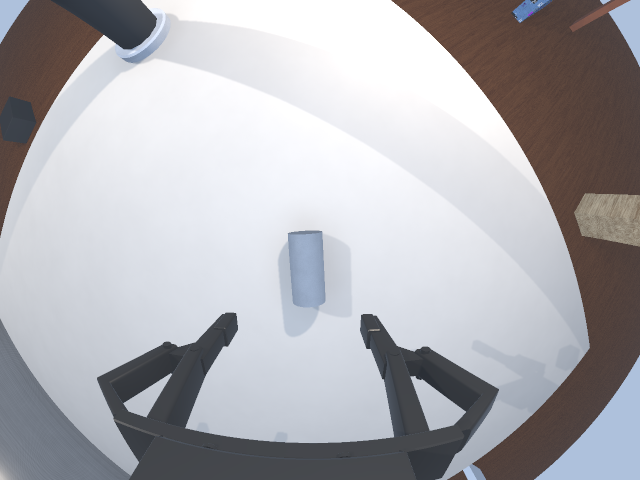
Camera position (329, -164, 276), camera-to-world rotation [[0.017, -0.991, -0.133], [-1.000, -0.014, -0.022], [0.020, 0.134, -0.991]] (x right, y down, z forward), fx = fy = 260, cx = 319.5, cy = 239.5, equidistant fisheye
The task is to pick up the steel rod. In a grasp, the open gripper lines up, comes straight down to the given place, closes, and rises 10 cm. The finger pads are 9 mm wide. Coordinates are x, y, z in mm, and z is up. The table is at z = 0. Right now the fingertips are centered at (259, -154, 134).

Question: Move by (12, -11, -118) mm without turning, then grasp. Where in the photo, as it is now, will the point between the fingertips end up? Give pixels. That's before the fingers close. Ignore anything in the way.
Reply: (315, 262)

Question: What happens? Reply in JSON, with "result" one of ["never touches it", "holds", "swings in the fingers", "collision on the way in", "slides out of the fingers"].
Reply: {"result": "holds"}

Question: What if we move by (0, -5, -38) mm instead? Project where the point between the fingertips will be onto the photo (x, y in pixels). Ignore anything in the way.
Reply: (307, 300)

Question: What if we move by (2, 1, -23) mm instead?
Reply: (298, 305)
